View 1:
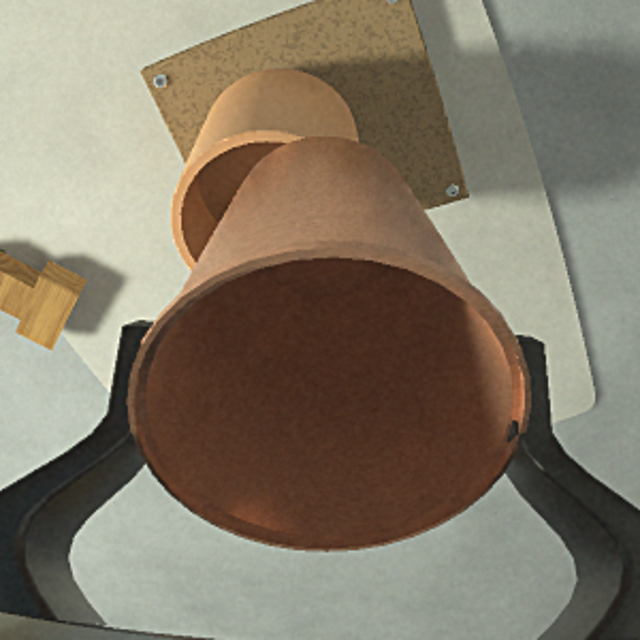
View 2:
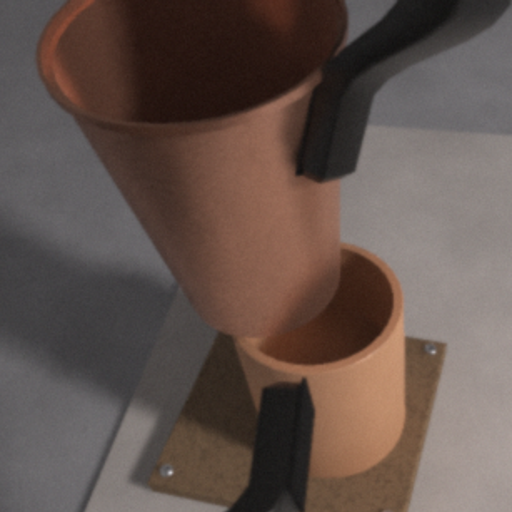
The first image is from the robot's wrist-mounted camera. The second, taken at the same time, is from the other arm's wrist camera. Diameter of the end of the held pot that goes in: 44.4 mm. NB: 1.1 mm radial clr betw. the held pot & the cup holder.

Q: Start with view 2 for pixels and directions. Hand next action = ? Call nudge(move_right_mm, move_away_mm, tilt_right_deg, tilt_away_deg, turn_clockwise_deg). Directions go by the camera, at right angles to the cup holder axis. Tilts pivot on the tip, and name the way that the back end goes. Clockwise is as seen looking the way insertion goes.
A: nudge(13.2, -7.0, 1, 1, 0)
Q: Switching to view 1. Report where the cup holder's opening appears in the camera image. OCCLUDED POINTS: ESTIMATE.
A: [269, 225]
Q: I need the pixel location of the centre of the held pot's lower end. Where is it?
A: [324, 221]
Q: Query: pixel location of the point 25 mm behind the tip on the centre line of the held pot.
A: [325, 271]
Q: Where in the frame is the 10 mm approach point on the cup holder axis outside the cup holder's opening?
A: [266, 244]
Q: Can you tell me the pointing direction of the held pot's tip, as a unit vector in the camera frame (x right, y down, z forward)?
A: [0.01, -0.58, 0.81]
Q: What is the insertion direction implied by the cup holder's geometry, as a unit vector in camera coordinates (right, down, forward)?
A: [0.01, -0.61, 0.79]
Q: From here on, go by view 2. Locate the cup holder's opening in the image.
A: [315, 302]
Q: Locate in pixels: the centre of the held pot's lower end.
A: [264, 276]
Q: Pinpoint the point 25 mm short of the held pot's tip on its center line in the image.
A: [245, 211]
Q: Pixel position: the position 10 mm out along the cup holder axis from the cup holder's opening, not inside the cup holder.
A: [311, 278]
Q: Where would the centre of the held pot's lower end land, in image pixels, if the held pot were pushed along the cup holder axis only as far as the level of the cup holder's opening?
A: [268, 293]
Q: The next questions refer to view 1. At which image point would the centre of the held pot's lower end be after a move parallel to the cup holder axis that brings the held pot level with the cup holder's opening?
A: [324, 209]
